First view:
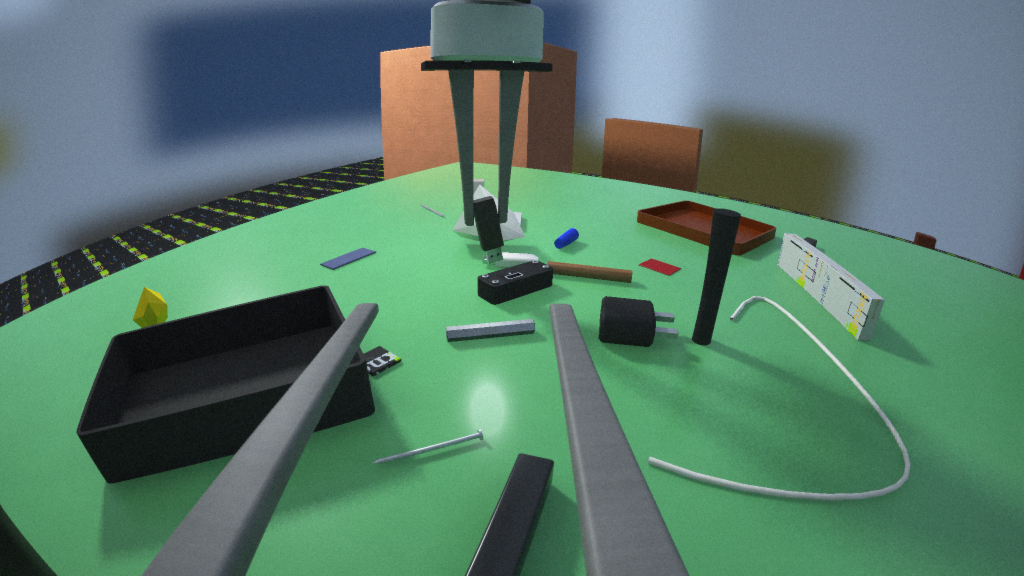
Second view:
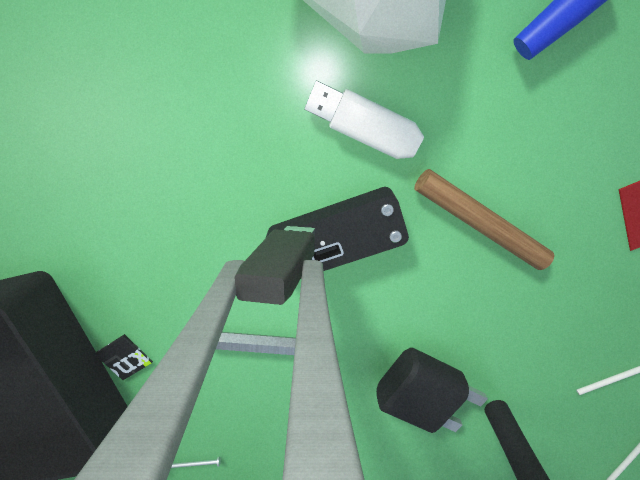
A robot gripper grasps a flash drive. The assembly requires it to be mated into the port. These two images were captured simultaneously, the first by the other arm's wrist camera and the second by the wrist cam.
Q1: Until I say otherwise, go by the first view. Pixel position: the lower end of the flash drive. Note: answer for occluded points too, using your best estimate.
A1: [495, 261]
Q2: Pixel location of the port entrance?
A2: [513, 275]
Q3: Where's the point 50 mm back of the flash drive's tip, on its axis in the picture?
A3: [482, 200]
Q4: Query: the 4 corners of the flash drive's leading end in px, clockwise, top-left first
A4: [487, 262], [501, 257], [503, 259], [489, 264]
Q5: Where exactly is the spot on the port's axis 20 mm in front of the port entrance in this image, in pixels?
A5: [514, 251]
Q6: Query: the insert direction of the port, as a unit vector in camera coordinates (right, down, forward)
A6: [-0.02, 0.91, 0.42]
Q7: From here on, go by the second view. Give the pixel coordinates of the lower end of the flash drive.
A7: [300, 231]
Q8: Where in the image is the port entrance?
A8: [326, 253]
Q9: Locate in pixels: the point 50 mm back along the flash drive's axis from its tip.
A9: [260, 288]
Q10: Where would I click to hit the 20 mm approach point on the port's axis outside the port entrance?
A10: [327, 274]
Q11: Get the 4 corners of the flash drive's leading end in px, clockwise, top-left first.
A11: [286, 225], [315, 227], [315, 238], [287, 236]
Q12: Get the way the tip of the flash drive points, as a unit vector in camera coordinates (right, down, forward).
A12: [0.20, -0.37, 0.91]
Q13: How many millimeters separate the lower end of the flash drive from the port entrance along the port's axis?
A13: 8.3 mm
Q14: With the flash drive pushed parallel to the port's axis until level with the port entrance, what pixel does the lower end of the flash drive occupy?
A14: [301, 224]
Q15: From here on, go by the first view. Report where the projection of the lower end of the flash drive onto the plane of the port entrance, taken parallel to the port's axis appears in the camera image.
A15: [495, 270]
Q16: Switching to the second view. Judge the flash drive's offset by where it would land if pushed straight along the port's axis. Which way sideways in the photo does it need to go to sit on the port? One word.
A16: right
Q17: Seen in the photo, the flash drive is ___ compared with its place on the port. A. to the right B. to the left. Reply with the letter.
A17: B
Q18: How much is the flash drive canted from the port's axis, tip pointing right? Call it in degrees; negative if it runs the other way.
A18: +11
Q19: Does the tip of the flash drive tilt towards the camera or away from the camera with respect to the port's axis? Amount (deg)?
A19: away, 1°
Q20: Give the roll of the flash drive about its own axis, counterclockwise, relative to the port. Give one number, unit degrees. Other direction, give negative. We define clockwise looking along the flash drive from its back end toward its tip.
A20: -20
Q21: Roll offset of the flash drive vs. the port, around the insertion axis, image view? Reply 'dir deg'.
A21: cw 20
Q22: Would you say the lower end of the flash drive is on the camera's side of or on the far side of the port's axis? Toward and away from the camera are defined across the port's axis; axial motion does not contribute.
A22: camera's side
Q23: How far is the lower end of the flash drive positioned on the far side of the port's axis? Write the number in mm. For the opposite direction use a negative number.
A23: -12.9
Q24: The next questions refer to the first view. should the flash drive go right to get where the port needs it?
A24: yes
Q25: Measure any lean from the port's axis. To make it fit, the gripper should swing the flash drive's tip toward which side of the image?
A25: Left
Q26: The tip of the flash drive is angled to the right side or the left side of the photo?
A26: It is angled to the right side.
